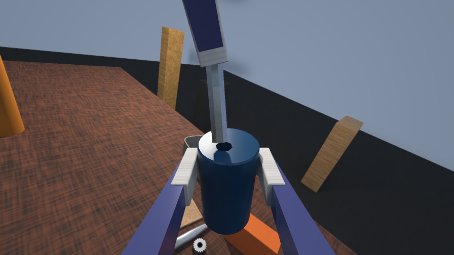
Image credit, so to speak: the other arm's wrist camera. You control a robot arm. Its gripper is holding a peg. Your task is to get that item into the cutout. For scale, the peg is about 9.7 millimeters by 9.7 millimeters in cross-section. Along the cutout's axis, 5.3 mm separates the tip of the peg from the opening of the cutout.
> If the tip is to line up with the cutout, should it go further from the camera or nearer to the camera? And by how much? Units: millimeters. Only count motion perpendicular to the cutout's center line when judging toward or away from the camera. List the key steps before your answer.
Tip at [220, 141], cutout at [224, 146]
Gap along the axis ≈ 5.3 mm
Pushed straight in, it lands at [220, 148]
Its miss has a component of 1.8 px nearer to the camera
Scale that way ≈ 0.93 px/mm
Offset = 1.8 / 0.93 = 1.9 mm
So: 1.9 mm further

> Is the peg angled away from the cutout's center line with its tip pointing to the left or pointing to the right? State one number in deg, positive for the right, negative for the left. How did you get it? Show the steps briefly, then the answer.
Tip at [220, 141]
30 mm back along its center line: [216, 92]
If it were straight, that would be at [220, 95]
The difference has a component of 4.4 px to the left
At about 1.76 px/mm, that's 4.4 / 1.76 = 2.5 mm
Its tail end leans asin(2.5 / 30) = 5° that way, so its tip points to the right
So: 5

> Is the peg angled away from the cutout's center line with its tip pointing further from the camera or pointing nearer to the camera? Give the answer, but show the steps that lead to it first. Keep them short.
If it were straight, the peg would be seen about 55° from end-on
It's seen about 77° from end-on
Its tail end leans 77 - 55 = 22° further from the camera, so its tip points nearer to the camera
So: Nearer
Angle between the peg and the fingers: 23 degrees
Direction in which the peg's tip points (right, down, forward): [0.07, 0.99, 0.15]
